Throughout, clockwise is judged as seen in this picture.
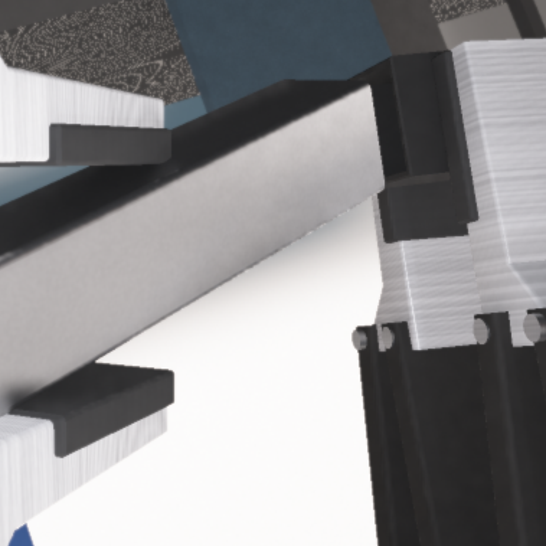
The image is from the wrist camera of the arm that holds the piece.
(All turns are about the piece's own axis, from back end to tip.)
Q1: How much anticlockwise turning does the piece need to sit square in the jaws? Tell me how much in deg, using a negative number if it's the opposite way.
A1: 4.9

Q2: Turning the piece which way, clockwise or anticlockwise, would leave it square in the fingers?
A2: Anticlockwise
